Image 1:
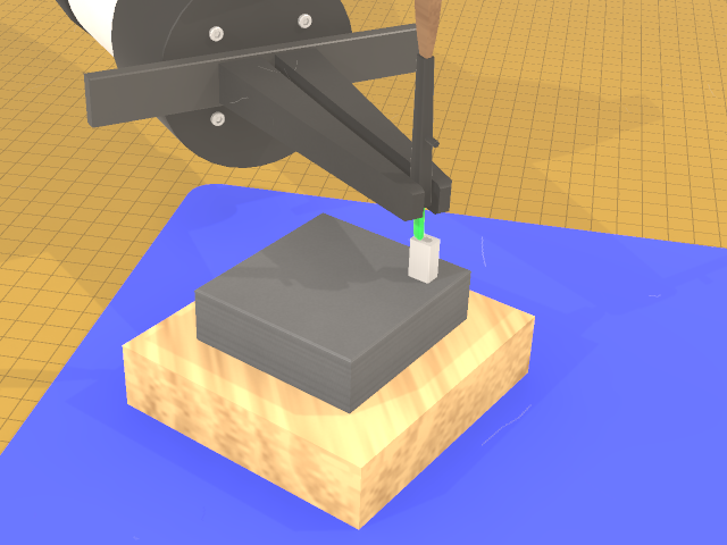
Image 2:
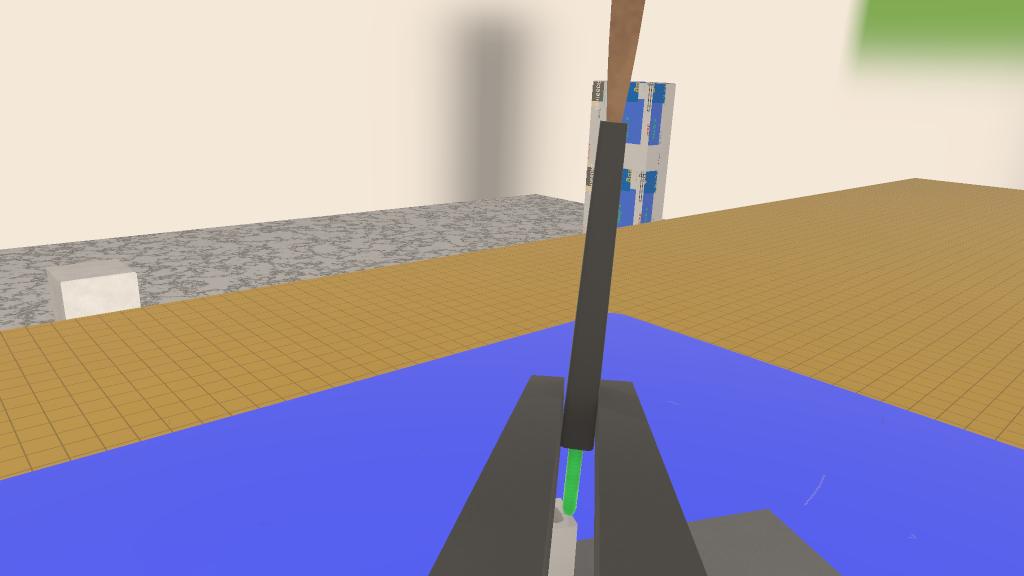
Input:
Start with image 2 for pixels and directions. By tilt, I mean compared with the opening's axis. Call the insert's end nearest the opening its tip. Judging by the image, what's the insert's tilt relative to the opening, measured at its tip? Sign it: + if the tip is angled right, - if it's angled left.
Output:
-2°
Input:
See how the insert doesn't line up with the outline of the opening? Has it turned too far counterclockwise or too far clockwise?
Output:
clockwise
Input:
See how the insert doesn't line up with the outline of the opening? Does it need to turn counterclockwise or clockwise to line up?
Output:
counterclockwise
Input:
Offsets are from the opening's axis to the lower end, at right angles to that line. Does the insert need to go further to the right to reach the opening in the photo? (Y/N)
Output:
N
